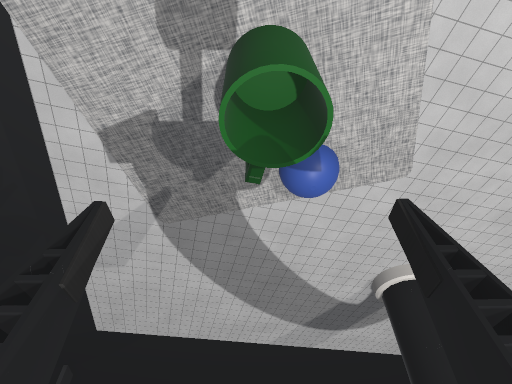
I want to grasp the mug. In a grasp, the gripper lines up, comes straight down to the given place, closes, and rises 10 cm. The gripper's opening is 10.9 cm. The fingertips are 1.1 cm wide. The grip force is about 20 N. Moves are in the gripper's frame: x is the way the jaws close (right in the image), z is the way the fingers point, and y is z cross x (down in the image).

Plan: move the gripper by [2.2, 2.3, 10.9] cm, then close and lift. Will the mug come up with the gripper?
Yes.

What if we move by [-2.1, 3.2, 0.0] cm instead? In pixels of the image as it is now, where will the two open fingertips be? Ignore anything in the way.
[88, 259] and [324, 256]

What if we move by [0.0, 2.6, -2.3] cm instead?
[112, 301] and [391, 297]

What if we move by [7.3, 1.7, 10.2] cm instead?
[278, 119] and [436, 118]

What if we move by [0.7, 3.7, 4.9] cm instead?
[172, 194] and [355, 193]

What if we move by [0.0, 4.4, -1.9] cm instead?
[128, 310] and [375, 307]

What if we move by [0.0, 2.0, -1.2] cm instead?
[116, 267] and [387, 264]

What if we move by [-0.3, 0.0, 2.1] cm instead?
[119, 176] and [367, 174]
